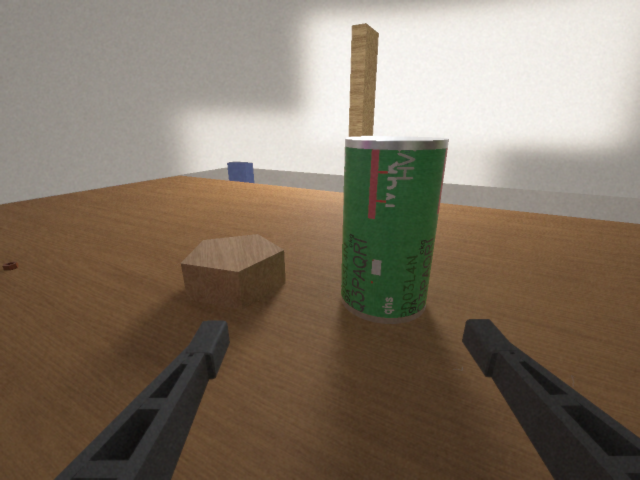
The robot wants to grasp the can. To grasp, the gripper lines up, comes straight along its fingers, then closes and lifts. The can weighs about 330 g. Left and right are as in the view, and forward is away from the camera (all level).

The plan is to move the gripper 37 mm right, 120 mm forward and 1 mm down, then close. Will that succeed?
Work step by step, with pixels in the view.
Open fingertips: [326, 227] and [441, 227]
Their height above the table: 60 mm
Way in: clear.
The fingers overlap it by 33 mm from their tips.
Width at the pads: 65 mm
Once gripped, the pads press on it head-on.
Weight: about 330 g
Center of mass: [388, 226]
The pads can hold that.
Answer: Yes
